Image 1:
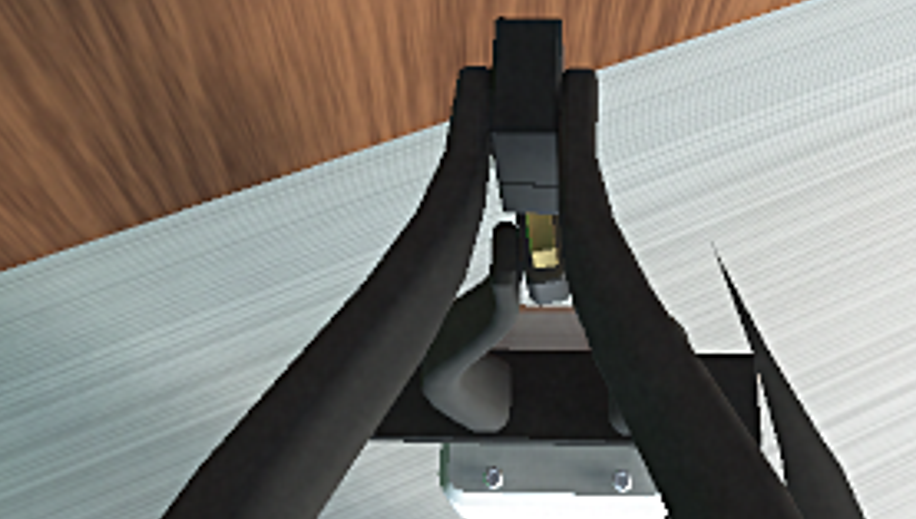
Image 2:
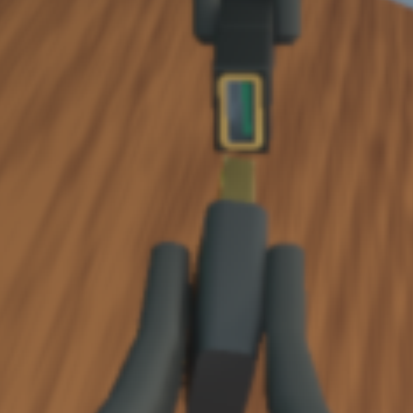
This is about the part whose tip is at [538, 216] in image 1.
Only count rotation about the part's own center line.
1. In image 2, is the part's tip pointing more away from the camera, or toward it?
away
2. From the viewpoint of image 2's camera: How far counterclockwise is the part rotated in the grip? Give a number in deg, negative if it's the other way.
-10
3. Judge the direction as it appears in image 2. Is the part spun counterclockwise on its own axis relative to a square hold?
no
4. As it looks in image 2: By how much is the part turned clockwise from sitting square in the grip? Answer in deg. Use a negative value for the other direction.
10
